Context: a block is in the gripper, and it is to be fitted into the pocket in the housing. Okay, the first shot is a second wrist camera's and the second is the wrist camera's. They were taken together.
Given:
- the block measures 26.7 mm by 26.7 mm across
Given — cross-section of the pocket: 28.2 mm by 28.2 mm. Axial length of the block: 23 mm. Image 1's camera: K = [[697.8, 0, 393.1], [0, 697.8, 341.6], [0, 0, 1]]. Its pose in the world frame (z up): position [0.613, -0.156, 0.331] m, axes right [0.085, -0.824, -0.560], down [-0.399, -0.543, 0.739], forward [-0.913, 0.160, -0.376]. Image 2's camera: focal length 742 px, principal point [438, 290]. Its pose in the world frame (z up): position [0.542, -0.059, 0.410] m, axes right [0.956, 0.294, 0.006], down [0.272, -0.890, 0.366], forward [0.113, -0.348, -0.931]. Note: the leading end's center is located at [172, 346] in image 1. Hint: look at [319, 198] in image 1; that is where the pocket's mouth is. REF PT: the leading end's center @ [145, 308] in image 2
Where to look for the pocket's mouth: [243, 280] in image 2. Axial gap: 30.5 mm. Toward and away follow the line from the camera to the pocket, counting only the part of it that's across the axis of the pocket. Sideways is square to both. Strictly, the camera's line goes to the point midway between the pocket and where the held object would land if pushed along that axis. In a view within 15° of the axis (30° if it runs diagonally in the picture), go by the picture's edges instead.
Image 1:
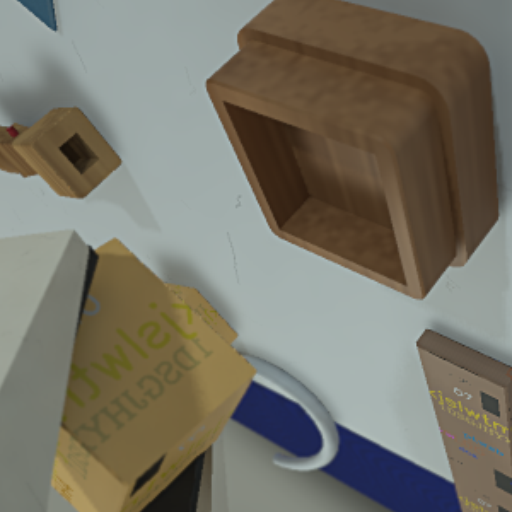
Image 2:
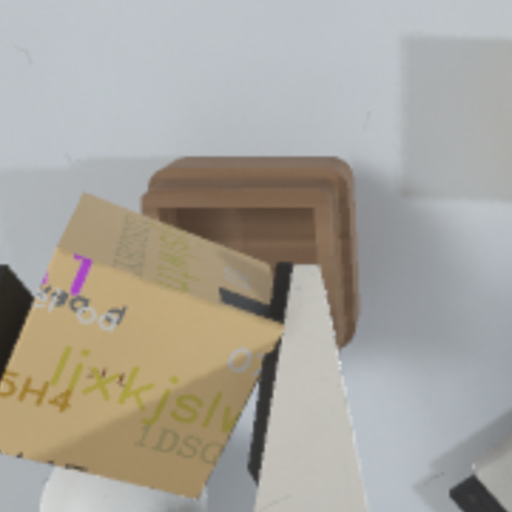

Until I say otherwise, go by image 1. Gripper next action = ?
Swing the block's back end 9° right and 14° away from the camera, pivoting on its leading end. Roll it 29° counterclockwise, as seen from its back end. Shift the block 1.3 mm right and 9.5 mm towards the camera. Then slide it straight in.
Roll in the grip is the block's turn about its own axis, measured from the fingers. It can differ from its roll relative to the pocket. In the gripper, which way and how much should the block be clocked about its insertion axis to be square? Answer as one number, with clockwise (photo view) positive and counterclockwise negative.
-30°
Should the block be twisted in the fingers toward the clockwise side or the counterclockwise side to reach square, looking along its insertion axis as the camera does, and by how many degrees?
the counterclockwise side, 30 degrees
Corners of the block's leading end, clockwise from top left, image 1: [116, 236], [258, 369], [218, 437], [102, 328]
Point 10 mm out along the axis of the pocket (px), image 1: [279, 242]
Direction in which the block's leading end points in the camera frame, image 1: [0.55, -0.57, 0.61]
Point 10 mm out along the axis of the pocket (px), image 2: [230, 300]
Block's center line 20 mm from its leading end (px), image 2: [135, 375]
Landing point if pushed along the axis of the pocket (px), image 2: [205, 244]
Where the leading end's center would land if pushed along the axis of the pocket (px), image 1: [296, 211]
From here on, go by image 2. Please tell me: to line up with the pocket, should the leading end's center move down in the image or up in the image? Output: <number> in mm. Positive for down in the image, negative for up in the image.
7.2
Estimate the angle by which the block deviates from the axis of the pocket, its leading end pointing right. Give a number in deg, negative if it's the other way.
-16
